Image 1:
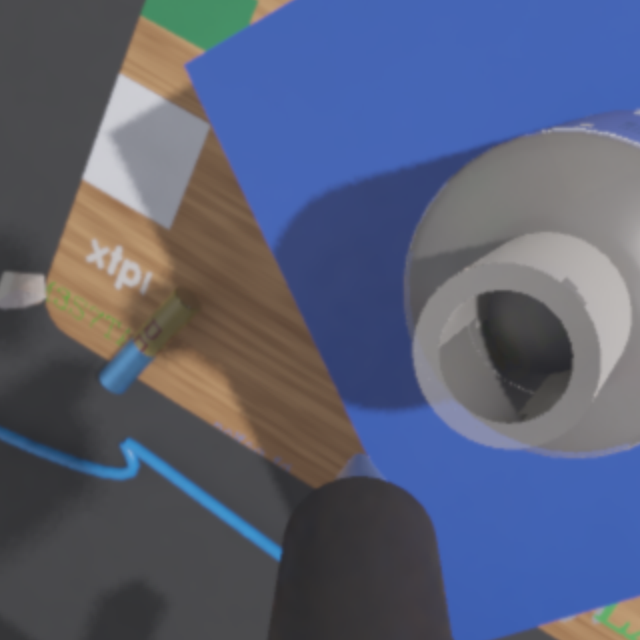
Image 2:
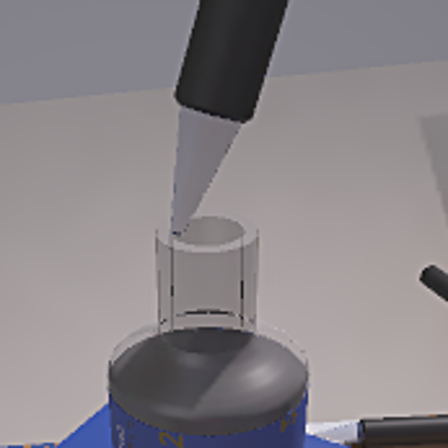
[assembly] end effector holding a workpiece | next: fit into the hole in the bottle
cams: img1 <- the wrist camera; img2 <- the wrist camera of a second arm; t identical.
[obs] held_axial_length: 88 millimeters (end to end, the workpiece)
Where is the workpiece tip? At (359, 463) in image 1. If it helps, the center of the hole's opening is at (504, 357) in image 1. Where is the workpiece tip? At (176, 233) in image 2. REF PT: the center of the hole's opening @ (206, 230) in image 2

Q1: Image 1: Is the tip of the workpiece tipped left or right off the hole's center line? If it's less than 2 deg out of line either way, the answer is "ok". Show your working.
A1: Tip at (359, 463)
30 mm back along its center line: (359, 575)
If it were straight, that would be at (247, 566)
The difference has a component of 105.9 px right
At about 10.19 px/mm, that's 105.9 / 10.19 = 10.4 mm
Its tail end leans asin(10.4 / 30) = 20° that way, so its tip points left
Answer: Left
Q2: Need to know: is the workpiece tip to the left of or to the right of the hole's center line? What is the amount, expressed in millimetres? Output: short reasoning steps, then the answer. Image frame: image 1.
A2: Tip at (359, 463), hole at (504, 357)
Gap along the axis ≈ 7.5 mm
Pushed straight in, it lands at (381, 443)
Its miss has a component of 122.0 px left
Scale that way ≈ 8.2 px/mm
Offset = 122.0 / 8.2 = 14.9 mm
Answer: Left, 14.9 mm
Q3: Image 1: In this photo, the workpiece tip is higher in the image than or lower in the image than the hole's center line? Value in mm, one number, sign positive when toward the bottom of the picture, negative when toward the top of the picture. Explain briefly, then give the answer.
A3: Tip at (359, 463), hole at (504, 357)
Gap along the axis ≈ 7.5 mm
Pushed straight in, it lands at (381, 443)
Its miss has a component of 98.5 px toward the bottom of the picture
Scale that way ≈ 8.12 px/mm
Offset = 98.5 / 8.12 = 12.1 mm
Answer: 12.1
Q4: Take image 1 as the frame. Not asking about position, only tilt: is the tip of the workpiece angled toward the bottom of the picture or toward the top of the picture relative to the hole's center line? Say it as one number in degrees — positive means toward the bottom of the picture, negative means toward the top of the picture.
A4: 0
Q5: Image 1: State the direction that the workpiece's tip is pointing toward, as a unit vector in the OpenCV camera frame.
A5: [0.00, -0.27, 0.96]
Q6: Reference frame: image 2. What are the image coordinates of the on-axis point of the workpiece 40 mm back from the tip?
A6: (239, 17)
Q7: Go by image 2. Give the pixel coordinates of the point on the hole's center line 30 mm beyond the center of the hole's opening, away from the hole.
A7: (206, 88)
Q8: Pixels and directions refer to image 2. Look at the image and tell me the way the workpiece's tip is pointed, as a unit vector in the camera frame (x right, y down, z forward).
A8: [-0.26, 0.90, 0.35]
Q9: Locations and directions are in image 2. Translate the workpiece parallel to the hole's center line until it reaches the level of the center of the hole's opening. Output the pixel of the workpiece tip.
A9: (177, 268)
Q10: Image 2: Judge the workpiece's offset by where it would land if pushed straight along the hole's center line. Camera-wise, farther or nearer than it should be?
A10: Nearer
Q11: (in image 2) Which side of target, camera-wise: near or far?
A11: Near.
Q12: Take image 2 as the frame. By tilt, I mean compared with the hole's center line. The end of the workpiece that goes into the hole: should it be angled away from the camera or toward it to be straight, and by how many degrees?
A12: Away from the camera, 11°
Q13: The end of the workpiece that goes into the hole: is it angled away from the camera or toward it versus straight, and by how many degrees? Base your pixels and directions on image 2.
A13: Toward the camera, 11°
